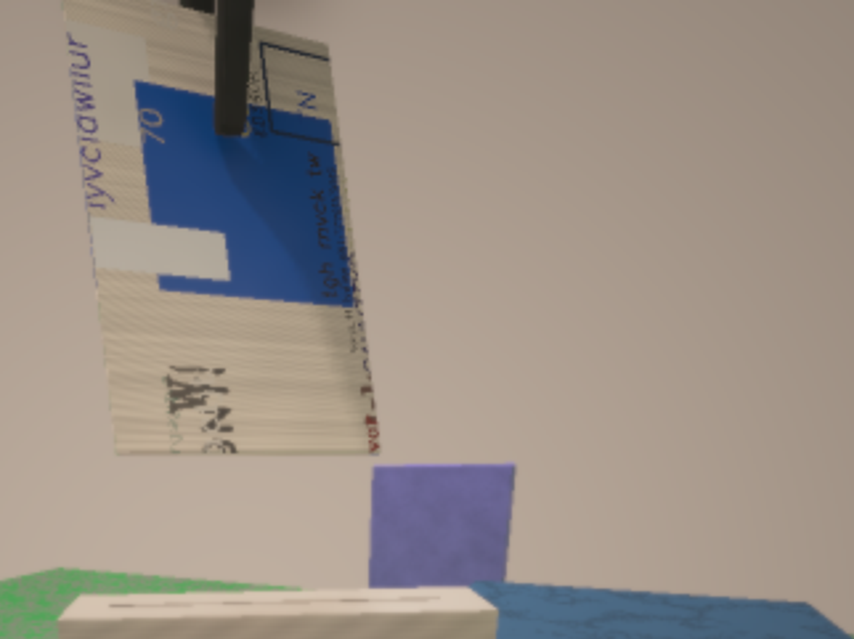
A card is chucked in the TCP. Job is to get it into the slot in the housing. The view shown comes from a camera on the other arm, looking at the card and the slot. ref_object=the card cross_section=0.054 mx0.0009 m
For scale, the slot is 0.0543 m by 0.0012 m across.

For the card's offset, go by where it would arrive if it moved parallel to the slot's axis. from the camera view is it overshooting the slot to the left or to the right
to the left
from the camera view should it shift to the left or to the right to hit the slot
to the right
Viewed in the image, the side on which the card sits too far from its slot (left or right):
Left
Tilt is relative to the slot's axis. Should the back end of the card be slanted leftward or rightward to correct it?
It should be slanted rightward.
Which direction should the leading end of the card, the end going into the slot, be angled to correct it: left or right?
left
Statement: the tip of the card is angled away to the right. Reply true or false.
true
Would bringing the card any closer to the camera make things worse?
No
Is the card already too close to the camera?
No
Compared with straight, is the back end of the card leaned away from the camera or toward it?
Away from the camera
